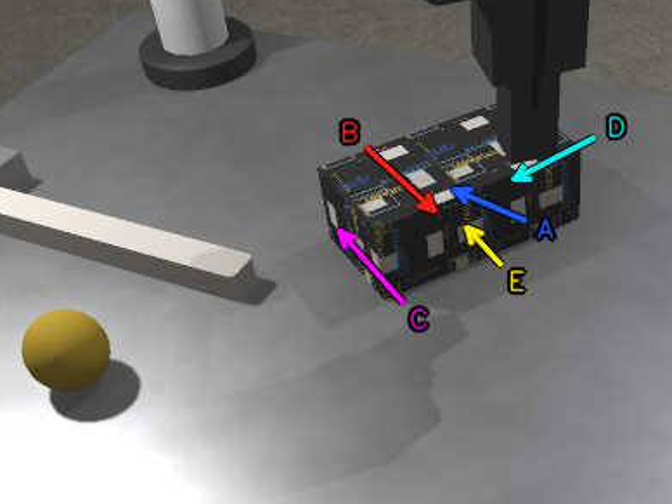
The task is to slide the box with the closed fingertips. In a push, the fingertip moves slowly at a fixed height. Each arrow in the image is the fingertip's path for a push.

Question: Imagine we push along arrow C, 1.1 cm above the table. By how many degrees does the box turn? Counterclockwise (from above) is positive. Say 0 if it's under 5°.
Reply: -42
